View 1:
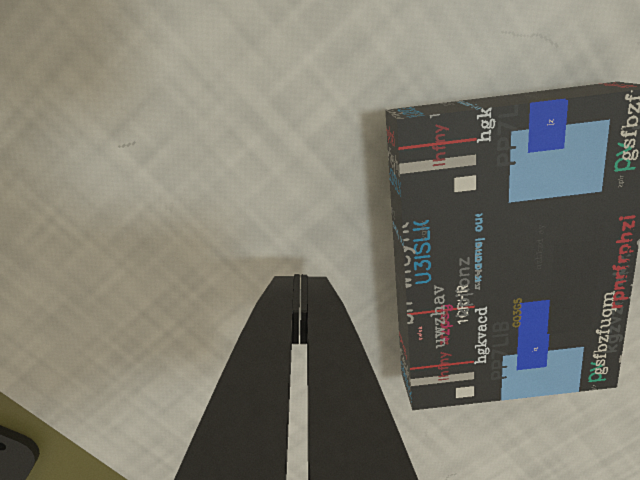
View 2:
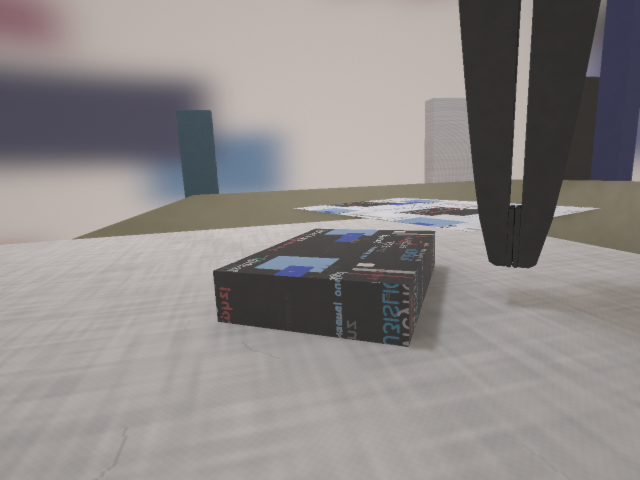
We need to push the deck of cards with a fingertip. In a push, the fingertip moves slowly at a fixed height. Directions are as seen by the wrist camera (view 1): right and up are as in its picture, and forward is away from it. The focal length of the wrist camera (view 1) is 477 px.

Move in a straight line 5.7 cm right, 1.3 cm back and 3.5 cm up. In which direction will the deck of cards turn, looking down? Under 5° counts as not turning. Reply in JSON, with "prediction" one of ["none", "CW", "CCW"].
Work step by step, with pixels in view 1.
The push goes from (300, 289) to (512, 160).
In view 1, it goes mostly right.
The center of mass is at (508, 256). Projected to the push's height, it's at (514, 263).
The push's line passes above the center of mass.
Pushing right, above the center of mass, turns it clockwise.
Answer: {"prediction": "CW"}
